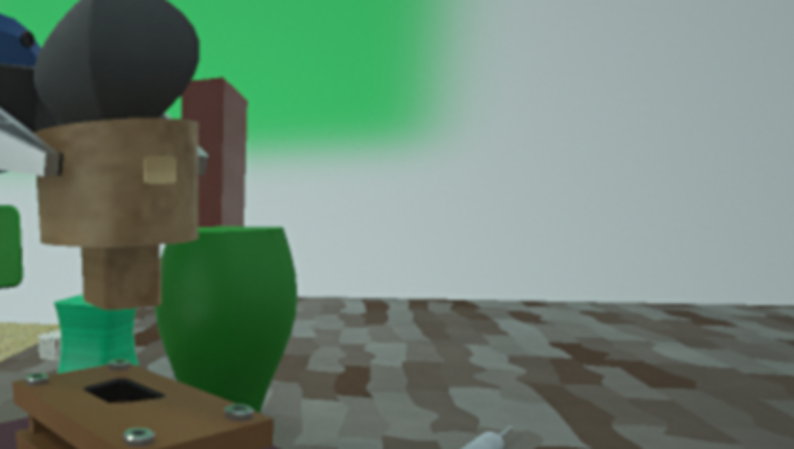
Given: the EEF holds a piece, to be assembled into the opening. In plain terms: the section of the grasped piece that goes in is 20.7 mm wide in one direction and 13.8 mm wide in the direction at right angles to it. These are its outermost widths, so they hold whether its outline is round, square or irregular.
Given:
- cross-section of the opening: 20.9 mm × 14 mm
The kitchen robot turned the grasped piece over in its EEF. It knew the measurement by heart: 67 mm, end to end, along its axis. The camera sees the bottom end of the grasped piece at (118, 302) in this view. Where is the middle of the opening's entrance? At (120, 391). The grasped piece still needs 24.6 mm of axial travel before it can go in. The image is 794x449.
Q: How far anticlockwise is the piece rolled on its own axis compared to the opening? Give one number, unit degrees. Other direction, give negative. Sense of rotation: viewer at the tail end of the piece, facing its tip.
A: -6

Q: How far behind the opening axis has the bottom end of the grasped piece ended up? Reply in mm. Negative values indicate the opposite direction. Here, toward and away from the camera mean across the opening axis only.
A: -6

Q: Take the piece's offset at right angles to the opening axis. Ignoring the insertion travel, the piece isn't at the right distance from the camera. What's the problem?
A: It's too close to the camera.
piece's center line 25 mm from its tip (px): (115, 197)
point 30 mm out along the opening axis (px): (117, 277)
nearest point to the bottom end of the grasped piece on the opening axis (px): (118, 299)
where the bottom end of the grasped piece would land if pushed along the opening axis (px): (121, 397)
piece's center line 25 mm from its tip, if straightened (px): (116, 197)
